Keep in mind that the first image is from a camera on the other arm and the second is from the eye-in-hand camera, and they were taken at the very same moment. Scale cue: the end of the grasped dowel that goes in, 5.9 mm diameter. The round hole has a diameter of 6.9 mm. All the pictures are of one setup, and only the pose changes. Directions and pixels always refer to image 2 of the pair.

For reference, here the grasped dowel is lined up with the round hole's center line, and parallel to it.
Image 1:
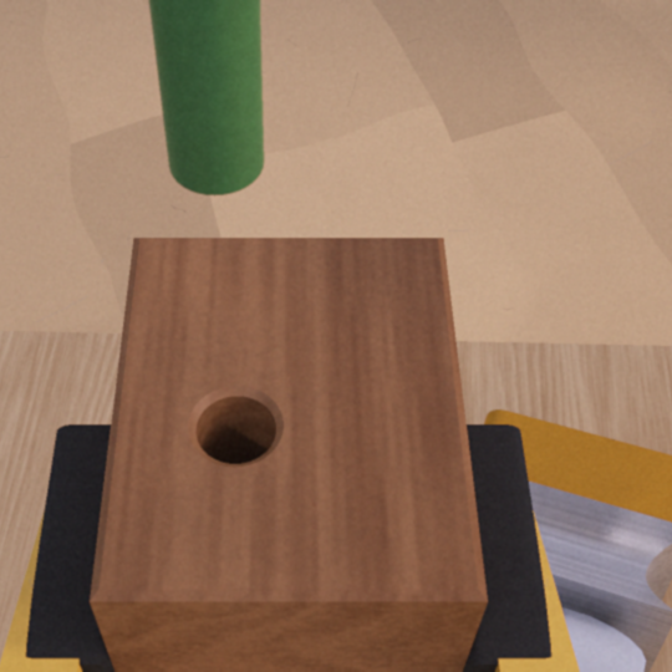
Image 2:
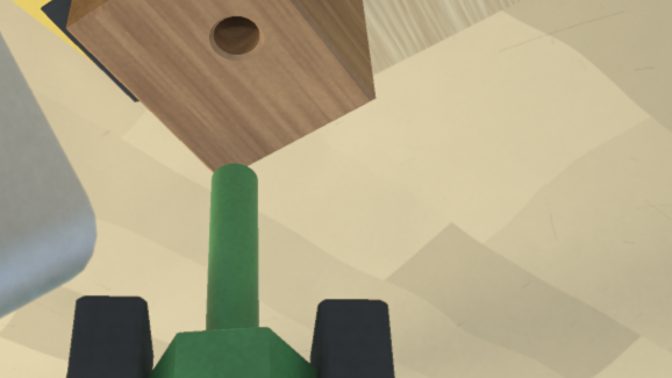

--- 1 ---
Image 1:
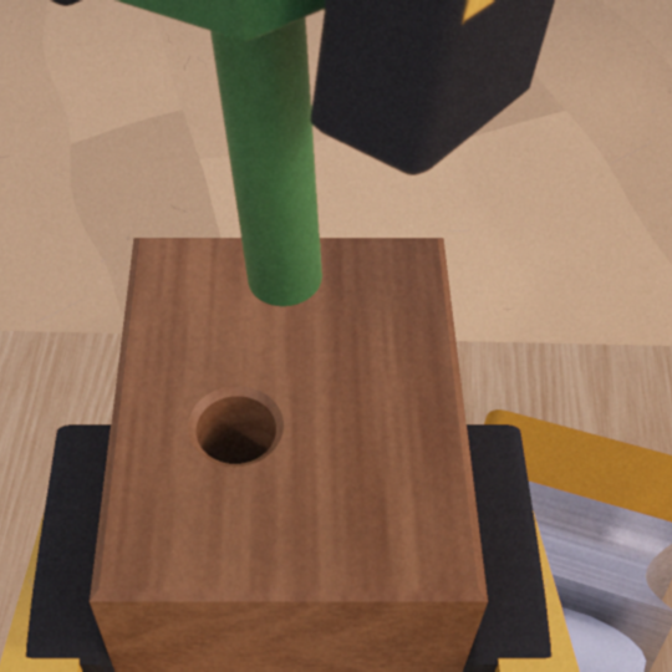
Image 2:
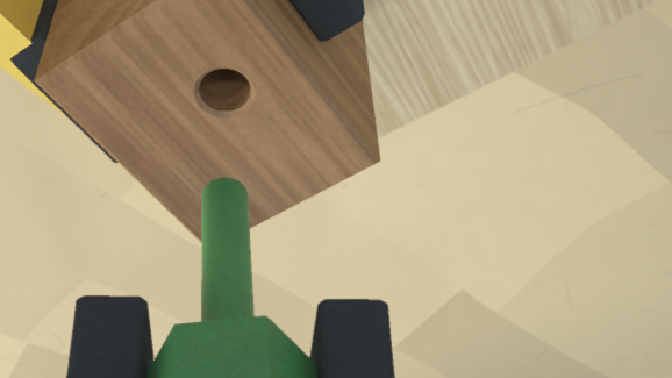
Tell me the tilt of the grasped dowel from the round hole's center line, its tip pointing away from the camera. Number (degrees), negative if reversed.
2.8
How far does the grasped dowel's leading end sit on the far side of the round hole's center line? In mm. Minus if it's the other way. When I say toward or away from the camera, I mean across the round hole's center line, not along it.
8
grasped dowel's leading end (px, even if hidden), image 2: (224, 191)
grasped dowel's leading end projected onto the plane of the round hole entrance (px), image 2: (227, 138)
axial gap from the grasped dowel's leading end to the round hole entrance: 11 mm

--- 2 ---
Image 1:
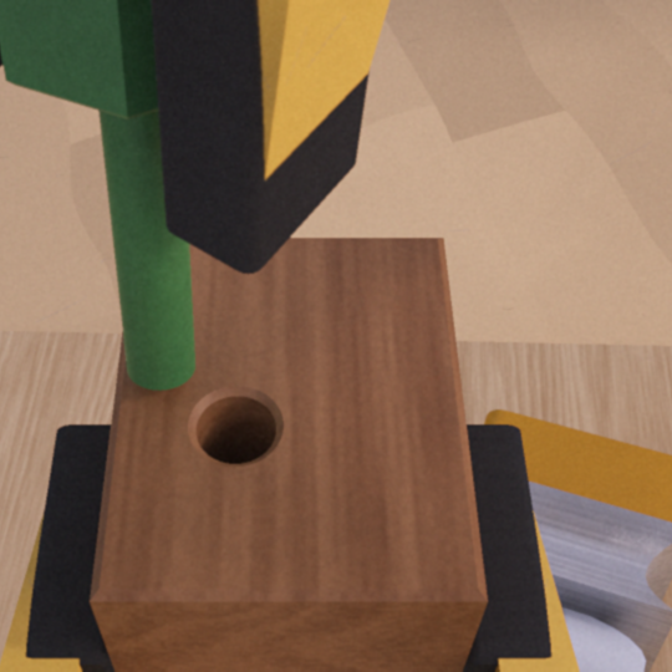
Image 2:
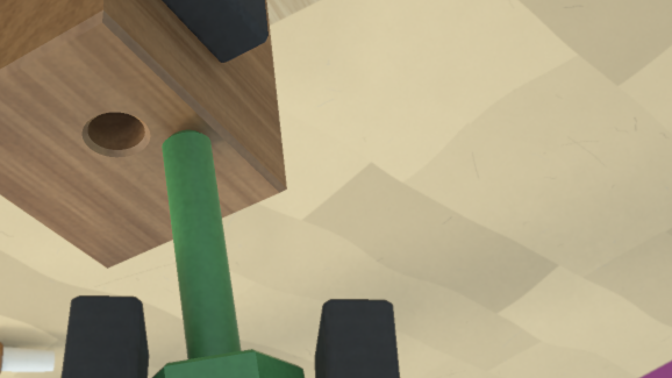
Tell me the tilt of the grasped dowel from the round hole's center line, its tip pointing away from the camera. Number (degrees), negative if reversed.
-9.3
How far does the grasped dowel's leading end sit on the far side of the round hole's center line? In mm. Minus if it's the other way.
0
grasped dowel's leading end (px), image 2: (185, 139)
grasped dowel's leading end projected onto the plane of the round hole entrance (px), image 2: (185, 136)
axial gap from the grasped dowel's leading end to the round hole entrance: 1 mm

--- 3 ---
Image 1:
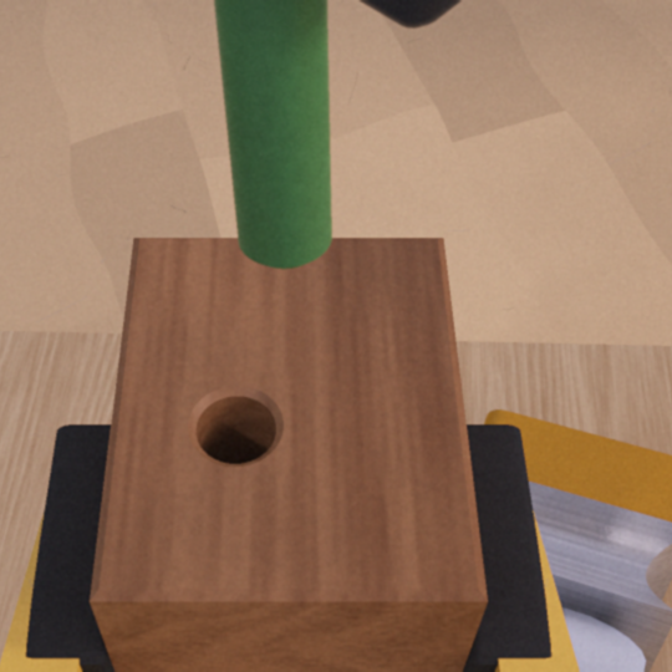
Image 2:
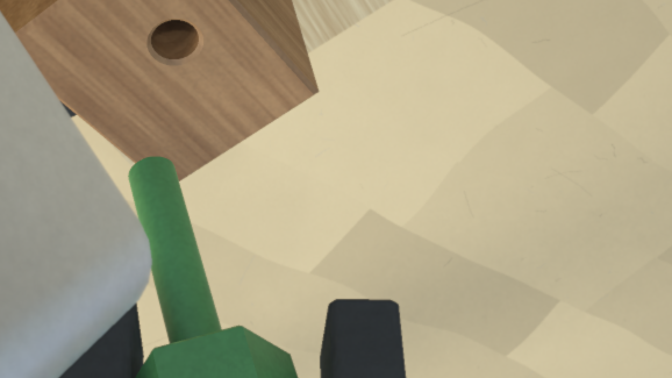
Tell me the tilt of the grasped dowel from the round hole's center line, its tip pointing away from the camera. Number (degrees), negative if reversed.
-5.2
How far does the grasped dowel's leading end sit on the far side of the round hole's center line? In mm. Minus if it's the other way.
0
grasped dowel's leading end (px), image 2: (150, 168)
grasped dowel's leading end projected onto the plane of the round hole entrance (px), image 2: (137, 44)
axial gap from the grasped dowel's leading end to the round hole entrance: 26 mm

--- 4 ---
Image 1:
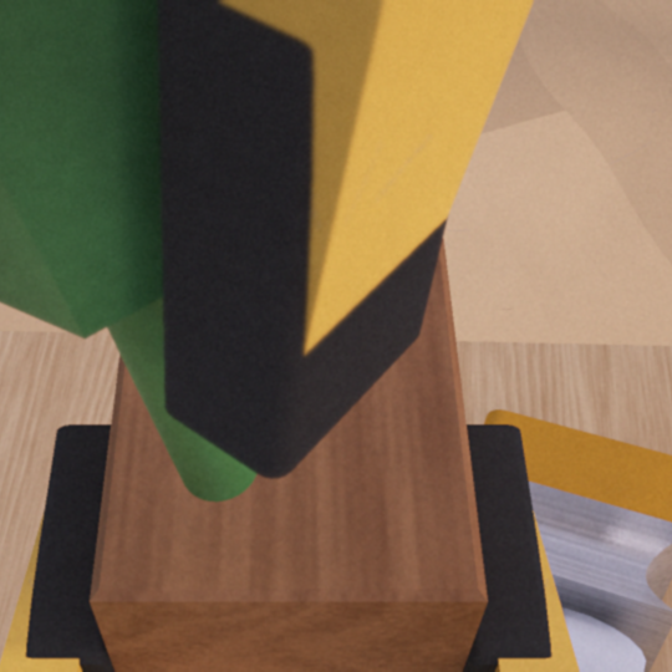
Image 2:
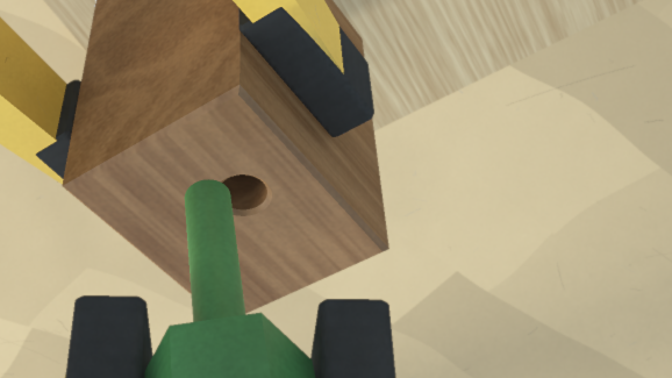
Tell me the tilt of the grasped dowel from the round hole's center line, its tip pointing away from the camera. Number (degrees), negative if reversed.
6.9
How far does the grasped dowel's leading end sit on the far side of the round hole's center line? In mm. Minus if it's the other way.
-7
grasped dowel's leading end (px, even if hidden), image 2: (207, 193)
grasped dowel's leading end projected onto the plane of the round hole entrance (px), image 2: (208, 157)
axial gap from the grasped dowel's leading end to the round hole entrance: 7 mm
